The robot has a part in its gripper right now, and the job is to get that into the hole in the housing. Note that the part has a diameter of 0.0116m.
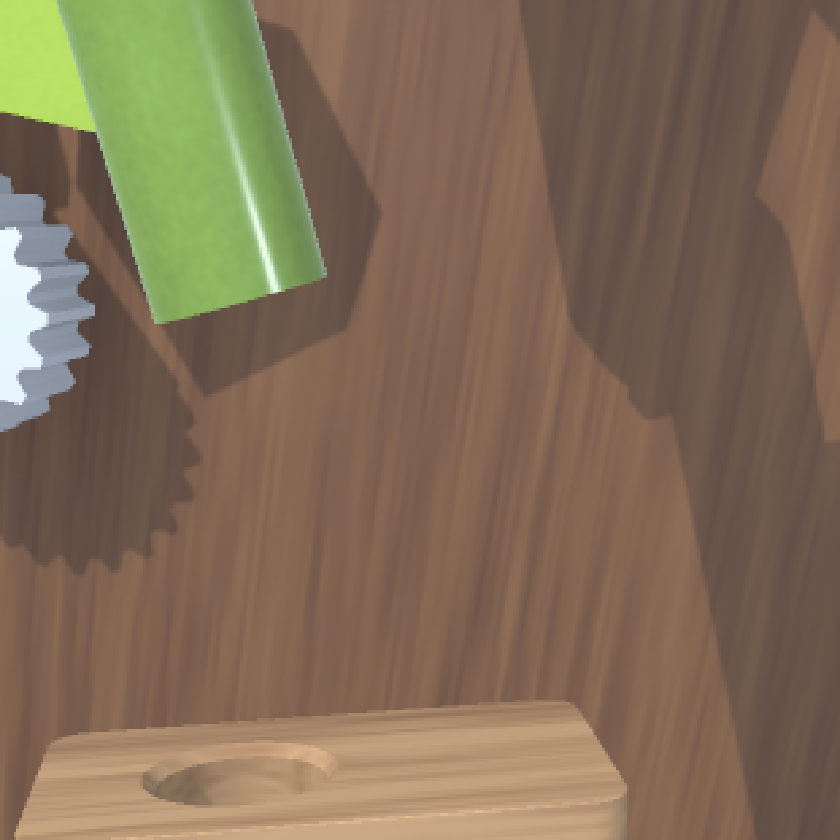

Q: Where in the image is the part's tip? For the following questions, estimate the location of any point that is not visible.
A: [241, 300]

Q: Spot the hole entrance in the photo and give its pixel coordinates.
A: [240, 772]

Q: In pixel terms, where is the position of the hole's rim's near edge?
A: [242, 800]

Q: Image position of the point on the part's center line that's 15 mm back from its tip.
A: [171, 59]

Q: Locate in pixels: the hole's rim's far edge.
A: [239, 746]

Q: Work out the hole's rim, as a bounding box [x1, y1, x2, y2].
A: [154, 745, 326, 801]

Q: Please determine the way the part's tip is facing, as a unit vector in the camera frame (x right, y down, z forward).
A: [0.26, 0.92, 0.31]

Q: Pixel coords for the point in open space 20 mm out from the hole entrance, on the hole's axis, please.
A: [215, 485]

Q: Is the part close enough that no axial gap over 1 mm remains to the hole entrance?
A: no

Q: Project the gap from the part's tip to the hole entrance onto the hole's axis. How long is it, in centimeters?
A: 3.15 cm

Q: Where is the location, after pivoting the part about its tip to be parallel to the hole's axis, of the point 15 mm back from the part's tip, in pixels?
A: [221, 51]

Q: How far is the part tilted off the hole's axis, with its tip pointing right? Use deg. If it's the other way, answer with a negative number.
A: 12

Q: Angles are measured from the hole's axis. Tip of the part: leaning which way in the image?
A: Right

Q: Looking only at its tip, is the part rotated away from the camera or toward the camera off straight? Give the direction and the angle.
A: Toward the camera, 2°

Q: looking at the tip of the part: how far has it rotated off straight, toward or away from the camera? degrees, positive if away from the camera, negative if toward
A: -2°

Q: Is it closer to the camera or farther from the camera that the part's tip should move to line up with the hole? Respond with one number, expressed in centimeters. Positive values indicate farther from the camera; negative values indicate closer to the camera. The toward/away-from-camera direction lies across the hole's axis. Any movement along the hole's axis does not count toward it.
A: -0.25
